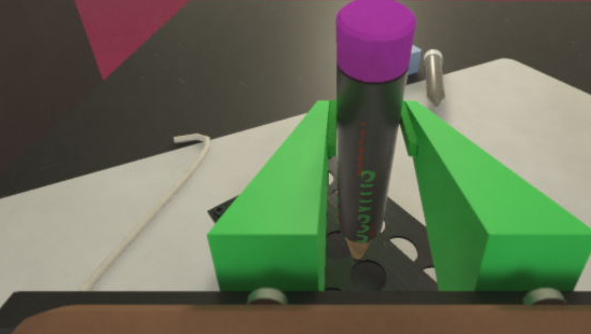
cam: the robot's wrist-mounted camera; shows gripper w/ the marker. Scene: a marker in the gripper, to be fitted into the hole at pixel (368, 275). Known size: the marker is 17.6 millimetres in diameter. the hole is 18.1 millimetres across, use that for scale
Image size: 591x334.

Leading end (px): (356, 262)
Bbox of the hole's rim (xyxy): [350, 259, 386, 293]
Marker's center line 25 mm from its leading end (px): (358, 236)
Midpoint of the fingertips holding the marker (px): (366, 105)
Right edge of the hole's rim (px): (386, 278)
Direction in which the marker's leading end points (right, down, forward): [0.00, 0.73, 0.69]
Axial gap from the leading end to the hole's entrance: 1.83 cm
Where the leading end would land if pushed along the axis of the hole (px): (355, 285)

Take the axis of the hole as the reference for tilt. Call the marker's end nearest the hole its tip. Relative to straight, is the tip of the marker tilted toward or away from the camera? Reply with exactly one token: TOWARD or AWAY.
AWAY

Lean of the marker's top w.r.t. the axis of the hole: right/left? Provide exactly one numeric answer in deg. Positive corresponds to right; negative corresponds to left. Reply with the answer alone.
1

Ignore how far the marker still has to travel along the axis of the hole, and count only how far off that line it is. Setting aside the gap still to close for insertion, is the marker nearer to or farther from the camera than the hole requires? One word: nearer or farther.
nearer

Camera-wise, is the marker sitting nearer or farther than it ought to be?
nearer

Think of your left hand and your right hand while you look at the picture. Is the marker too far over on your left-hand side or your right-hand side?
It's too far over on the left-hand side.
